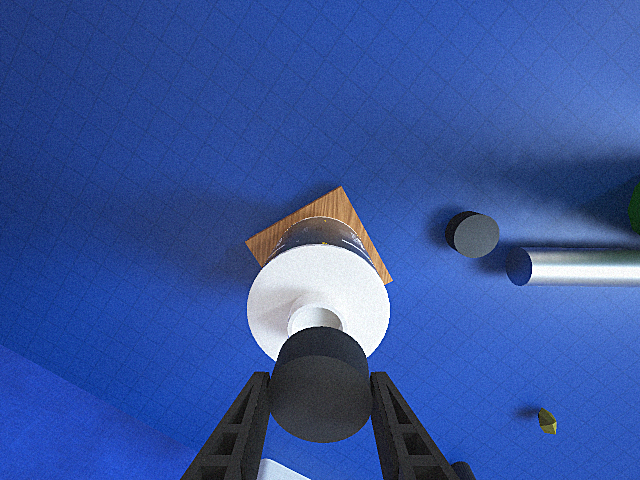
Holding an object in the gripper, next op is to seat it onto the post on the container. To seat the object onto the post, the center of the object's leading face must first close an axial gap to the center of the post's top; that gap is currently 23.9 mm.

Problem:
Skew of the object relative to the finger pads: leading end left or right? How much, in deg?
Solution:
Right, 4°

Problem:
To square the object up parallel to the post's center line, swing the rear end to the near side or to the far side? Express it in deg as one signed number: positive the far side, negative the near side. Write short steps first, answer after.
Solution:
If it were straight, the object would be seen about 39° from end-on
It's seen about 39° from end-on
Its rear end leans 39 - 39 = 0°
Answer: 0

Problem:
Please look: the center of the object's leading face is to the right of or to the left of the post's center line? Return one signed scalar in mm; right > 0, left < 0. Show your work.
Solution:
Leading end at (322, 365), post at (317, 330)
Gap along the axis ≈ 23.9 mm
Pushed straight on, it lands at (322, 329)
Its miss has a component of 5.0 px right
Scale that way ≈ 2.2 px/mm
Offset = 5.0 / 2.2 = 2.3 mm
Answer: +2.3

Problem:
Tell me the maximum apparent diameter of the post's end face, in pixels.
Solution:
60 px

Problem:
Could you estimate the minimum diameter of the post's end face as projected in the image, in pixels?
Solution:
52 px

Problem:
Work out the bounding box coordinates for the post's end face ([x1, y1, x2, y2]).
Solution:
[287, 303, 347, 355]

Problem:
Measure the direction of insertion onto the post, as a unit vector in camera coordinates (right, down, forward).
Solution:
[0.01, -0.26, 0.97]

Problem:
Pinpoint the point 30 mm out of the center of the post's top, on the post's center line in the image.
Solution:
(315, 379)

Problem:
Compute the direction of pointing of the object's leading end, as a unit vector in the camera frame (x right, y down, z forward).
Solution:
[0.07, -0.25, 0.96]

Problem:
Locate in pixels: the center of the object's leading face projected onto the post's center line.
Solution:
(316, 367)
